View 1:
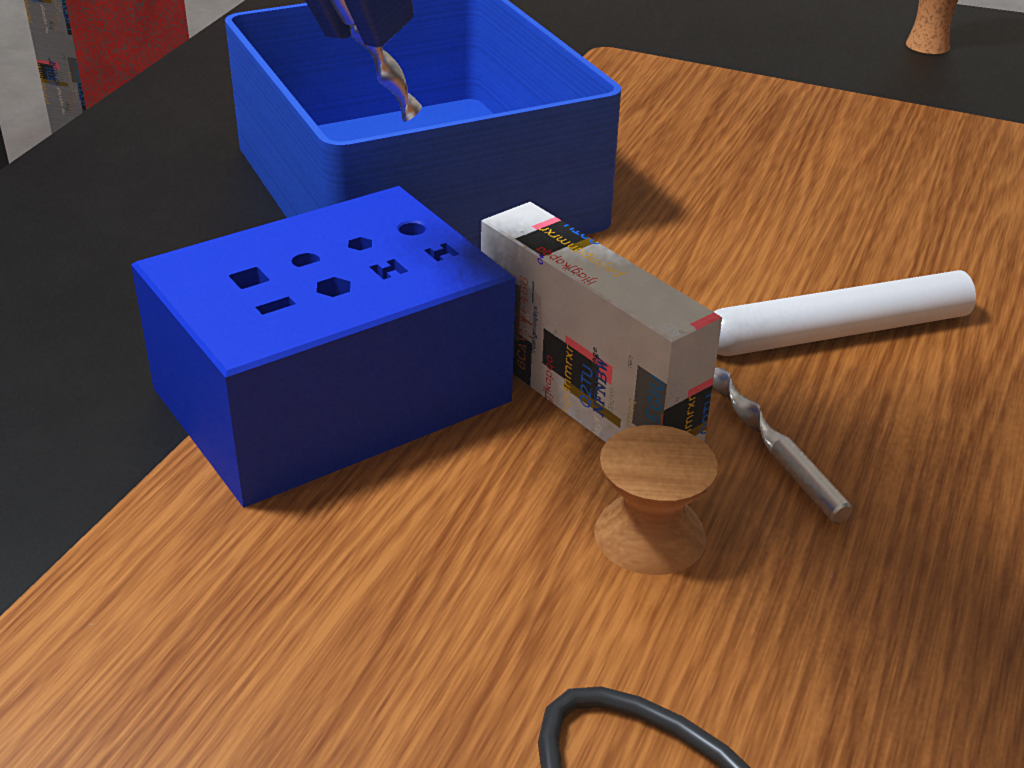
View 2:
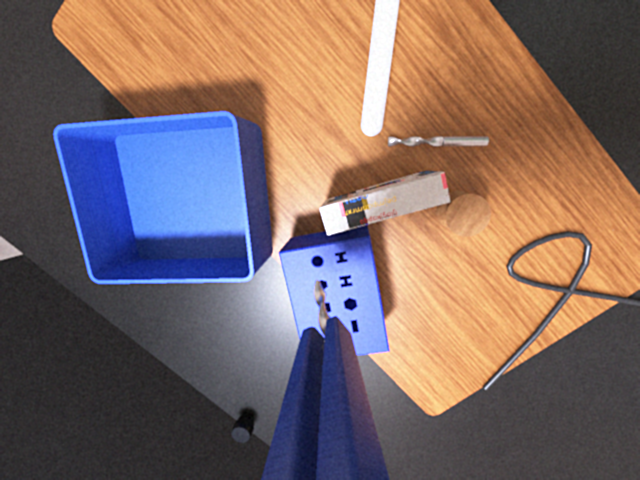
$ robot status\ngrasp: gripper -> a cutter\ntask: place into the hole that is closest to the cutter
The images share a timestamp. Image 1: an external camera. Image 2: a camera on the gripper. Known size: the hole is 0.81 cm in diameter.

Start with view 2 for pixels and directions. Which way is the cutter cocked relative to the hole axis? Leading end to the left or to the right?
left
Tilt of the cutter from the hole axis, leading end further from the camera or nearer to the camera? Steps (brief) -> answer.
Leading end at [317, 283]
20 mm back along its center line: [323, 311]
If it were straight, that would be at [313, 297]
The difference has a component of 12.4 px further from the camera
At about 1.73 px/mm, that's 12.4 / 1.73 = 7.2 mm
Its tail end leans asin(7.2 / 20) = 21° that way, so its leading end points nearer to the camera
Answer: nearer
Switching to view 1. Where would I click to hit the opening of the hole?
[412, 227]
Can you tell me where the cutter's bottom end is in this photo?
[411, 113]
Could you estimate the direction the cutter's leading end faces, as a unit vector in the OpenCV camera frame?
[0.31, 0.46, 0.83]
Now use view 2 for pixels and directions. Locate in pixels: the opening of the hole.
[317, 261]
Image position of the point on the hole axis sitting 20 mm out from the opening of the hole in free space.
[313, 270]
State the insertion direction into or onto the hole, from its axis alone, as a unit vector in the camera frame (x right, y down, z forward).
[0.11, -0.25, 0.96]
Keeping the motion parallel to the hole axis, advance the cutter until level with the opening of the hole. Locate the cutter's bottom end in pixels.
[324, 262]
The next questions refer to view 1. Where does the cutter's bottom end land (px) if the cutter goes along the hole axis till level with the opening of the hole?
[415, 235]
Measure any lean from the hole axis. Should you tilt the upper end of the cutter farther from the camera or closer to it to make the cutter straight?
farther
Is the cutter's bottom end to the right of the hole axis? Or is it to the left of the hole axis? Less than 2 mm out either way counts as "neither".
neither
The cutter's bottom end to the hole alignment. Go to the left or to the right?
left
